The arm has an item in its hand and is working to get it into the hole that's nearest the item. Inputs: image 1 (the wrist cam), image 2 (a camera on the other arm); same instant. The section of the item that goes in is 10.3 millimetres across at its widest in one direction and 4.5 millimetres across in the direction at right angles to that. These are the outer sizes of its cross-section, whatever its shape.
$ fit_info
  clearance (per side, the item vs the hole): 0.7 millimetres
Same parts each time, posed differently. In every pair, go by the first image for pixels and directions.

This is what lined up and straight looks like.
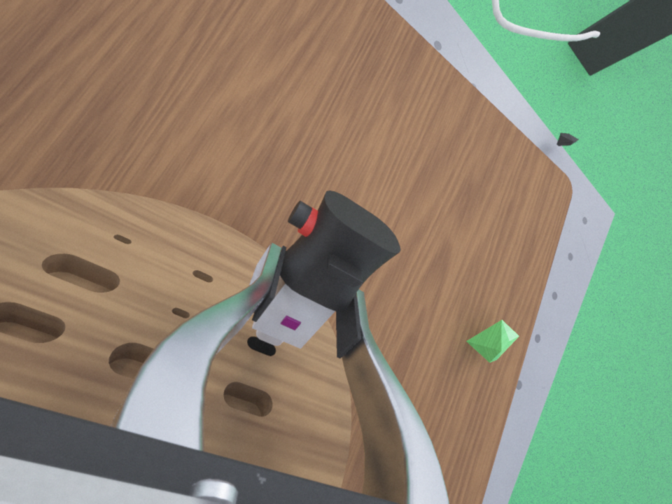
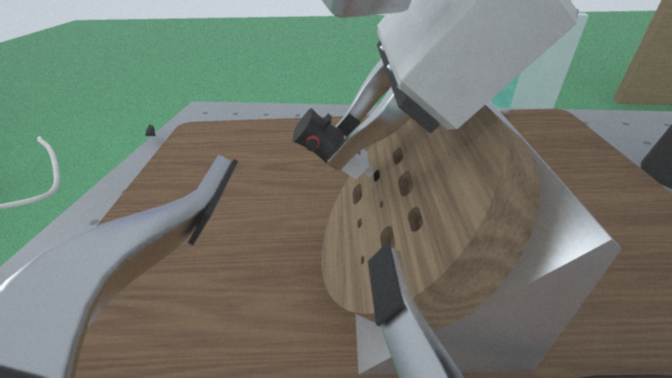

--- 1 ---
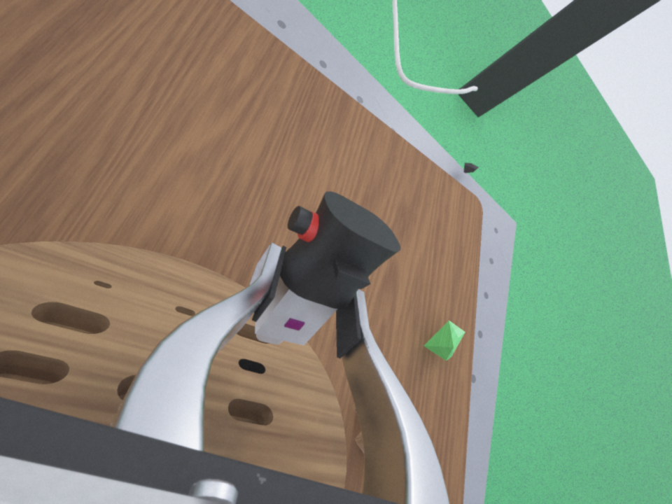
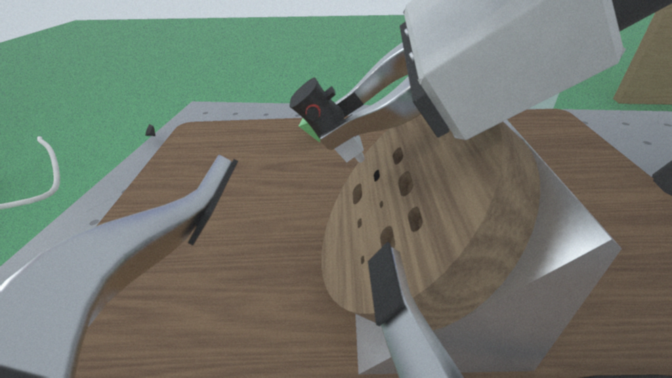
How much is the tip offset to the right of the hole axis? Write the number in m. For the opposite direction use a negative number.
-0.001
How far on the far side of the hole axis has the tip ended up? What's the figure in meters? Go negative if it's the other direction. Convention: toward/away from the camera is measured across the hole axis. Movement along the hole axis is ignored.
-0.006
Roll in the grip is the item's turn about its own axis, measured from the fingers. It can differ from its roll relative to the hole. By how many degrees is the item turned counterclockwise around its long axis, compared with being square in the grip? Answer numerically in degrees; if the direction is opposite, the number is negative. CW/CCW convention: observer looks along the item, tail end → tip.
11
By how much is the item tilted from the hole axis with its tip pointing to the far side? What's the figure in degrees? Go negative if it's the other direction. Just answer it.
12
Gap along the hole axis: 0.019 m
